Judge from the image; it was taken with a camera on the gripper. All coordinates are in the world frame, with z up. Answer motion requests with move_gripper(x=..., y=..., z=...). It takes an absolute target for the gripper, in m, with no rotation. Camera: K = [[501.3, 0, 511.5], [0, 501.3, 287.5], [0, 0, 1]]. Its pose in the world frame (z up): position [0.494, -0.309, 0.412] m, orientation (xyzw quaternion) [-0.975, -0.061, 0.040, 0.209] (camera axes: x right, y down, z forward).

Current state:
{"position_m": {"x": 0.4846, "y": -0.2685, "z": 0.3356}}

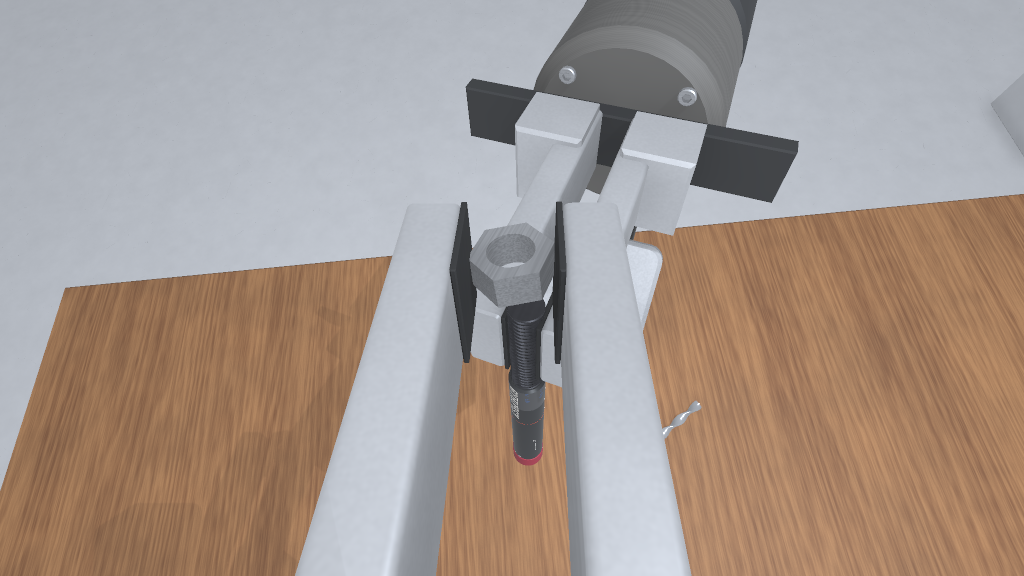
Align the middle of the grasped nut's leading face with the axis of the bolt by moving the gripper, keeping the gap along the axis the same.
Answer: move_gripper(x=0.4861, y=-0.2660, z=0.3350)
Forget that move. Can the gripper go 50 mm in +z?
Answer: move_gripper(x=0.4846, y=-0.2685, z=0.3856)
